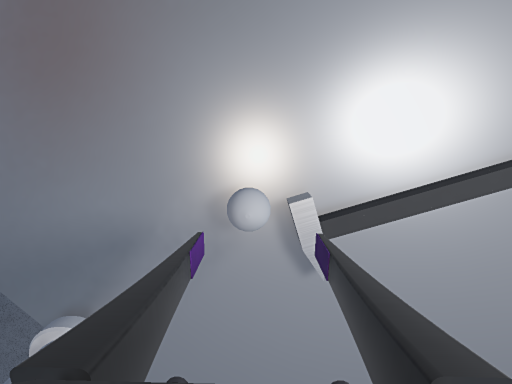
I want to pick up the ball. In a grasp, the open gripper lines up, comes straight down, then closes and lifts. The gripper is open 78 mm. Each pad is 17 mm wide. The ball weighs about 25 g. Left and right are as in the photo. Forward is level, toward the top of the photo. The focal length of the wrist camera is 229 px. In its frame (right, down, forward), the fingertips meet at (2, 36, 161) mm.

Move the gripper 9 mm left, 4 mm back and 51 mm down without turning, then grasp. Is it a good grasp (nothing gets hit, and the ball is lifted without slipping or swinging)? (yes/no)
no

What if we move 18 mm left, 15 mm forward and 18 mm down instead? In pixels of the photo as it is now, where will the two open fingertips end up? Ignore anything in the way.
(185, 214) and (286, 215)

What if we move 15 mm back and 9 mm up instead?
(202, 269) and (316, 270)

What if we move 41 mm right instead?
(261, 243) and (373, 244)

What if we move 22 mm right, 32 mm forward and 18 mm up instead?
(231, 206) and (362, 207)
